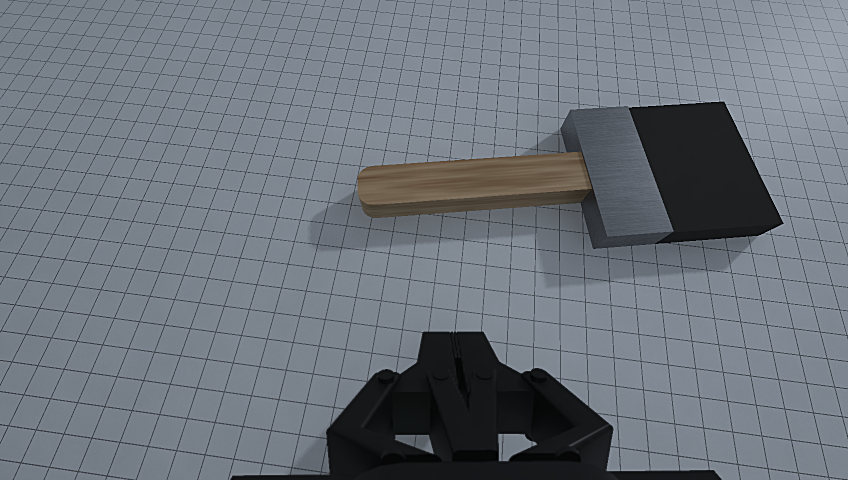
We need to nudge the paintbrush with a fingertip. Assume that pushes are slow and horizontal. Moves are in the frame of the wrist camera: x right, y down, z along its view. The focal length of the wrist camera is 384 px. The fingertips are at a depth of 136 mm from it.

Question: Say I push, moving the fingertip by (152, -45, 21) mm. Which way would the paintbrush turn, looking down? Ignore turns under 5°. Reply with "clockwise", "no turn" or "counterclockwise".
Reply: no turn
